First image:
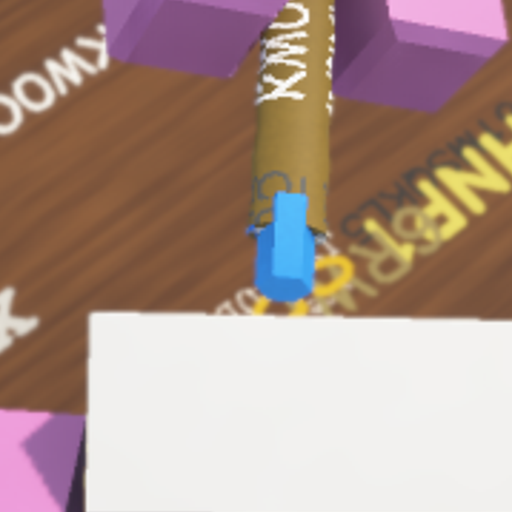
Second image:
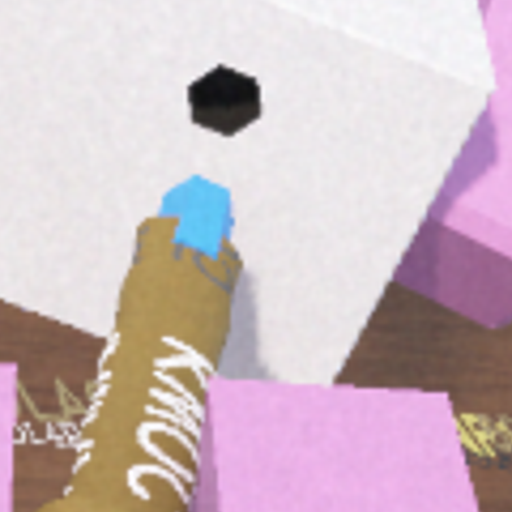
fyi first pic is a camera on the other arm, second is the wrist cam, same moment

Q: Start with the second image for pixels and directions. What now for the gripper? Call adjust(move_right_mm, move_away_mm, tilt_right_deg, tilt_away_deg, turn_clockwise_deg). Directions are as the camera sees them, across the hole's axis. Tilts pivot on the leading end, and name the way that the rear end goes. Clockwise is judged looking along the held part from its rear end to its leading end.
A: adjust(1.5, -3.7, 6, -1, 0)
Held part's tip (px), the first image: (284, 289)
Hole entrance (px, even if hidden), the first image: (293, 358)
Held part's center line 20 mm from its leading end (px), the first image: (293, 104)
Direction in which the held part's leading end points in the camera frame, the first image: [-0.04, 0.86, -0.51]
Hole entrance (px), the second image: (224, 101)
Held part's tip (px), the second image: (199, 206)
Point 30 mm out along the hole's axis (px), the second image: (220, 333)
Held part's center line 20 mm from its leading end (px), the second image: (159, 373)
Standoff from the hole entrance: 8.3 mm
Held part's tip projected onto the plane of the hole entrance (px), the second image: (201, 148)
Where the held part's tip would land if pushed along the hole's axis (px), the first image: (287, 377)
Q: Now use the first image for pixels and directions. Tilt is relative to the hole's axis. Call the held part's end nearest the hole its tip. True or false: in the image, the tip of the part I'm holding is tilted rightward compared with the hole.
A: False
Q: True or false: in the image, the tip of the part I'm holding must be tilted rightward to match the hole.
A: True
